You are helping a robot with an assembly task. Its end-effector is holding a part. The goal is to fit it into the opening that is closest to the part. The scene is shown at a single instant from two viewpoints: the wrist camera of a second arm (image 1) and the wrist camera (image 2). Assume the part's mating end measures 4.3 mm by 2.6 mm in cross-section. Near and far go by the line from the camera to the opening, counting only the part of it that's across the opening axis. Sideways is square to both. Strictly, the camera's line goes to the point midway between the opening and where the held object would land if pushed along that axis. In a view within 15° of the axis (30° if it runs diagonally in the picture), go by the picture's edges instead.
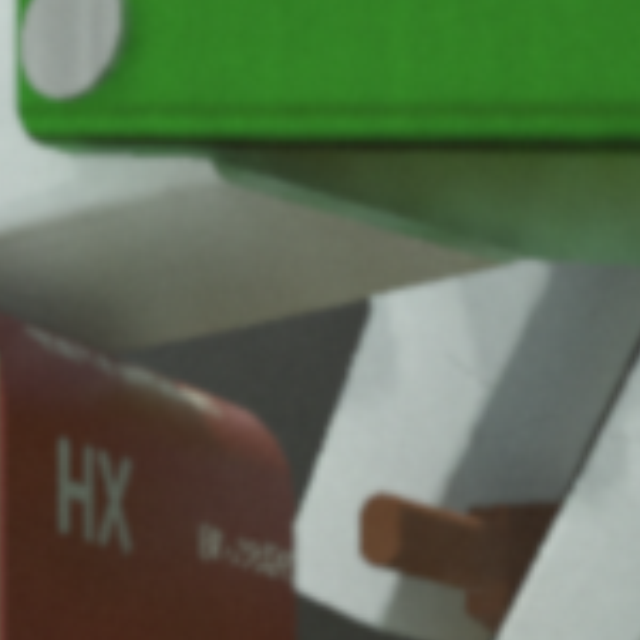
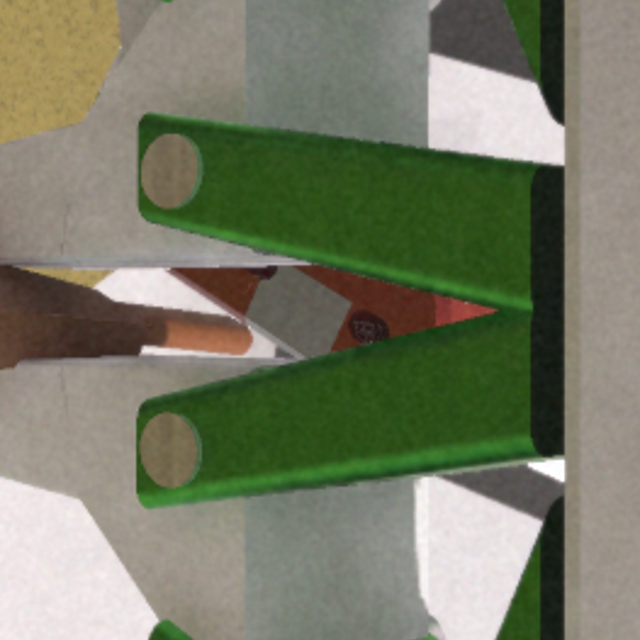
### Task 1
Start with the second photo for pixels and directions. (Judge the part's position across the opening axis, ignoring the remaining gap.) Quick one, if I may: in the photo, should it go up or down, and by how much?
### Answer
Up, 1 mm

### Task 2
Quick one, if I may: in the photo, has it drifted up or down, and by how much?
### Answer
Down, 1 mm

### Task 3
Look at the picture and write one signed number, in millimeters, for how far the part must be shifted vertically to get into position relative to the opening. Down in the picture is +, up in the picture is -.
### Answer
-1 mm

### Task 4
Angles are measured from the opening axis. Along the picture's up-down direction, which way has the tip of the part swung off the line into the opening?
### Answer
Downward

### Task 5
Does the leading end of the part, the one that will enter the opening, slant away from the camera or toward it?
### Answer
away

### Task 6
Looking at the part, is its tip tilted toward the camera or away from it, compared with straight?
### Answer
away

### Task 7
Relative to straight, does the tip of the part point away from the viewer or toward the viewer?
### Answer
away

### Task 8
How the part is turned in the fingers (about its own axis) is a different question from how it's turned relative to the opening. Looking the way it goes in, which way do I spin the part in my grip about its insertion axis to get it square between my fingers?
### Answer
Counterclockwise

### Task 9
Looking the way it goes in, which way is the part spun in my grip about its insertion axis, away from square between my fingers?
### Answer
Clockwise

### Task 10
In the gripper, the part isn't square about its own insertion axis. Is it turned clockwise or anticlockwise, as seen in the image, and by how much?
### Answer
clockwise, 27°

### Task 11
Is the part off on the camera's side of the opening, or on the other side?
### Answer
the camera's side

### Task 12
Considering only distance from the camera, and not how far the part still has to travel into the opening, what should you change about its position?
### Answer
Move it farther from the camera
